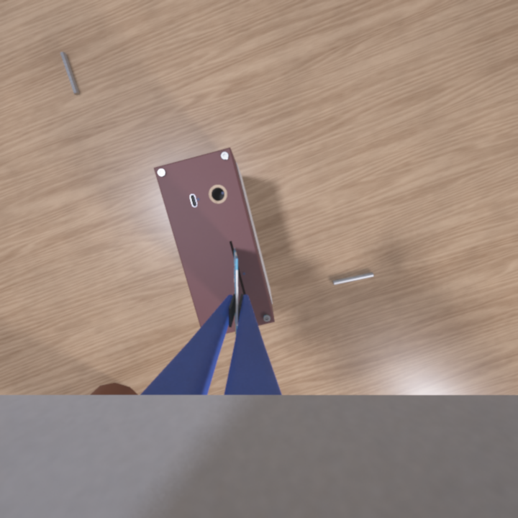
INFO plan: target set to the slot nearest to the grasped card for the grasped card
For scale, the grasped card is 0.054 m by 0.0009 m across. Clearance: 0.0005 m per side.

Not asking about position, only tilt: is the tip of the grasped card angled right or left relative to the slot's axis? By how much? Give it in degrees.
Left, 6 degrees
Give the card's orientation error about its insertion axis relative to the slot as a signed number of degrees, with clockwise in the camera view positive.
14°
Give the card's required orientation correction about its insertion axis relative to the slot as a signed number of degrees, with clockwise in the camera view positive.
-14°
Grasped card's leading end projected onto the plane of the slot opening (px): [235, 281]
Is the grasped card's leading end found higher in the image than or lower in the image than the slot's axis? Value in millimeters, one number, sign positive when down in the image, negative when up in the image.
+5.6
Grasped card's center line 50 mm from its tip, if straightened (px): [227, 299]
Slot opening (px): [239, 274]
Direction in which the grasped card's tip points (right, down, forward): [-0.10, -0.10, 0.99]
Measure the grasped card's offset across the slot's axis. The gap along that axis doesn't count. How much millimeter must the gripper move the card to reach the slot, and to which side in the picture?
3.5 mm to the right
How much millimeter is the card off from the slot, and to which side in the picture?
3.5 mm to the left
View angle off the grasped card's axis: 11 degrees
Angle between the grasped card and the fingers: 6 degrees
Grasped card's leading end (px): [234, 282]
